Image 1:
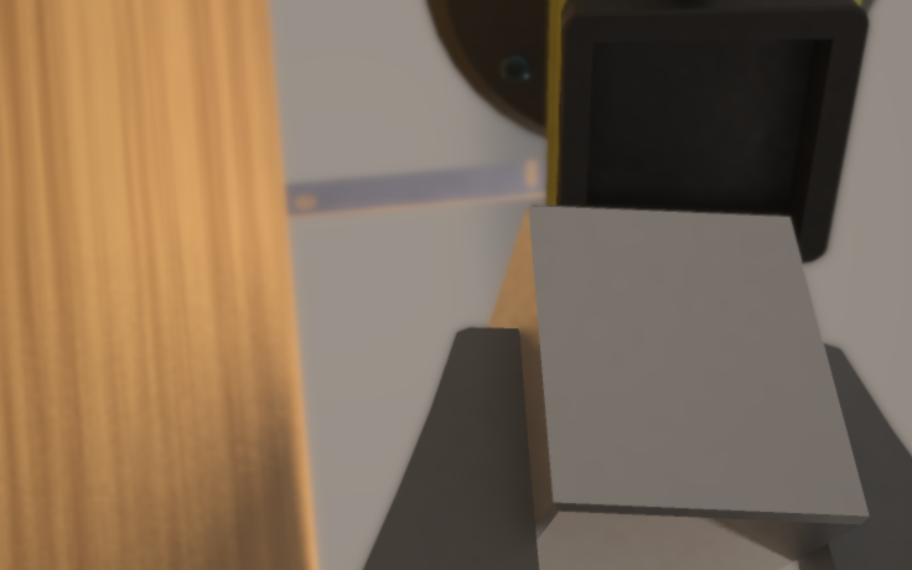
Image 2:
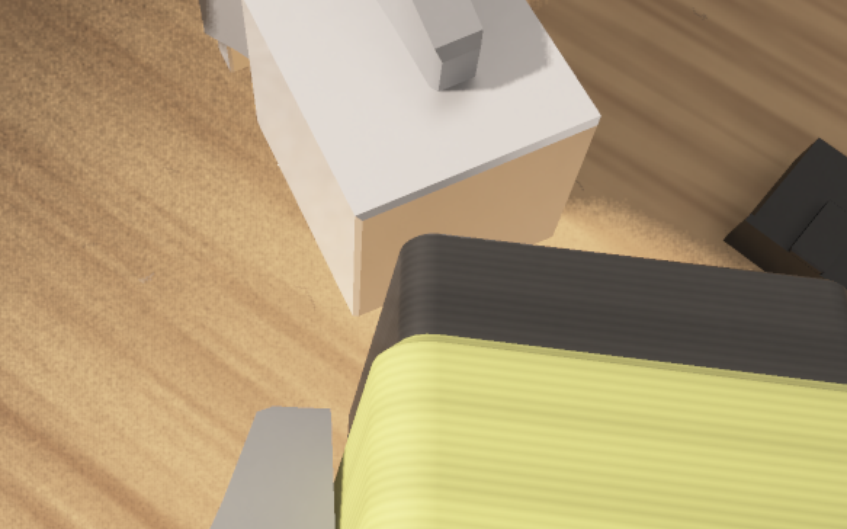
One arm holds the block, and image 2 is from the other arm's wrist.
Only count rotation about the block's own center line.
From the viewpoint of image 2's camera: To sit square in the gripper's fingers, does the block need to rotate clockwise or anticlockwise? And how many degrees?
0°
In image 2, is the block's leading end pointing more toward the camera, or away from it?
Toward
